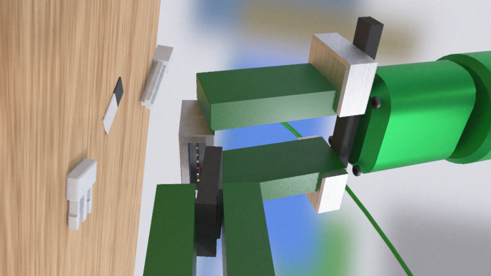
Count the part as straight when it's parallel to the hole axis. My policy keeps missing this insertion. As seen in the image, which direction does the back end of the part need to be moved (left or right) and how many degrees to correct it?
Right, 6 degrees
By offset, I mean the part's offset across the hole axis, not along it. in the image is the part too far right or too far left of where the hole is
too far right
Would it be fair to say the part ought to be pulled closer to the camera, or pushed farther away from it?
pushed
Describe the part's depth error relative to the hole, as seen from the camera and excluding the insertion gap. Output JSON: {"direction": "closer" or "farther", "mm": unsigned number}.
{"direction": "closer", "mm": 3}
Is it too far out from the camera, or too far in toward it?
Too far in toward the camera, 3 mm.
